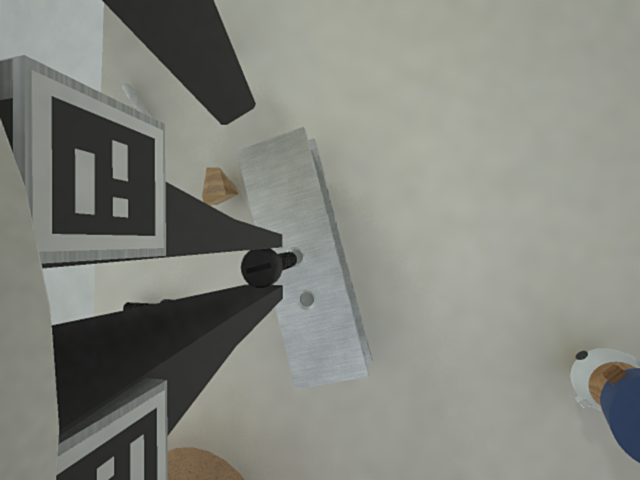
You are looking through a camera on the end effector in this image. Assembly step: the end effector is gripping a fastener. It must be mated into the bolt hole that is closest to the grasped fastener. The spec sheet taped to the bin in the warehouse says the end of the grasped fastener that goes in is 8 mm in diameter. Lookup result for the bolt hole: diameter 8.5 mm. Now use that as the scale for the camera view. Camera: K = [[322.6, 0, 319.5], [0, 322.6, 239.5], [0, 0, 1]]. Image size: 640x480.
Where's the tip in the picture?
[289, 259]

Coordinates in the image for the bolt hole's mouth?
[295, 256]

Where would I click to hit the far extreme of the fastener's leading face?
[282, 261]

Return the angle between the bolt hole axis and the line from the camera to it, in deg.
18.5°

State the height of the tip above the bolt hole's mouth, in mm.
26.1 mm

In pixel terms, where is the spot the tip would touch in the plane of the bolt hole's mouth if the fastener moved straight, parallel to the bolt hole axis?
[305, 256]

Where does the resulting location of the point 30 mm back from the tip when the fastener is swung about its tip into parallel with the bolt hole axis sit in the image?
[264, 264]

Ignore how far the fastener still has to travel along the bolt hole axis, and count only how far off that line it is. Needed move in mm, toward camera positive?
-5.8 mm

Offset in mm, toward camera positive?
5.8 mm

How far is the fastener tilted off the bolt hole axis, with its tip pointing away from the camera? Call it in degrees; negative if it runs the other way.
0.5

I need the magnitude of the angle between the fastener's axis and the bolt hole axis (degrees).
1.3°
